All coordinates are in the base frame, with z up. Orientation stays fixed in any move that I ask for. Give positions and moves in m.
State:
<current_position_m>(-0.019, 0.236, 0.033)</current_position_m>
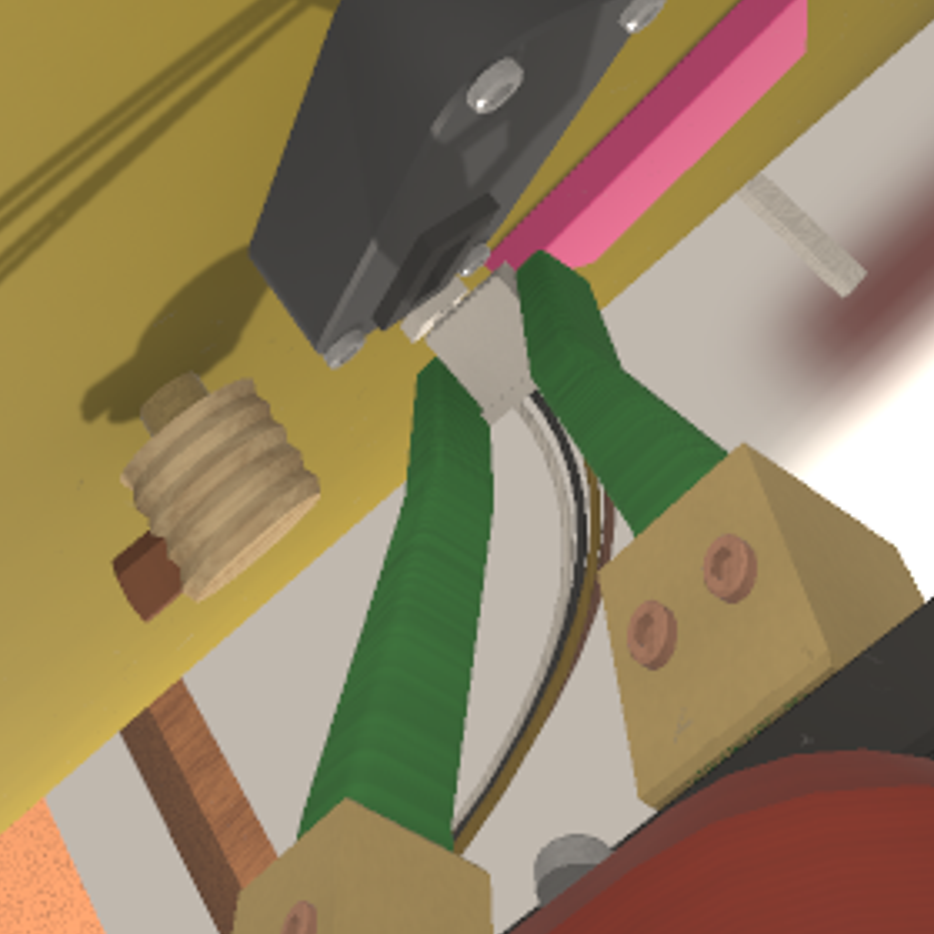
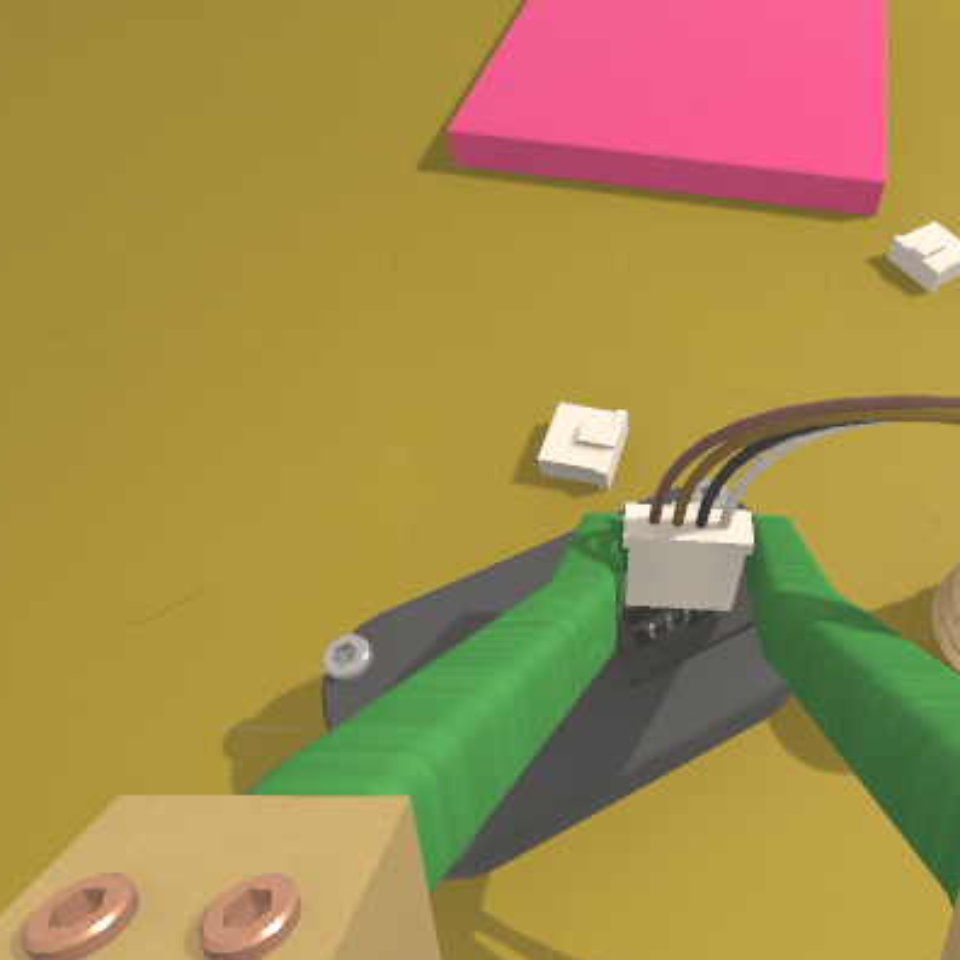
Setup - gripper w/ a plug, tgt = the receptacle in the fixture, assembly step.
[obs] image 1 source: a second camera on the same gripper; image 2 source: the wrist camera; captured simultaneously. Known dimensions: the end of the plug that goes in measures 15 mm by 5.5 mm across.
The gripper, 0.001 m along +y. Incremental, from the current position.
(0.000, 0.001, 0.000)
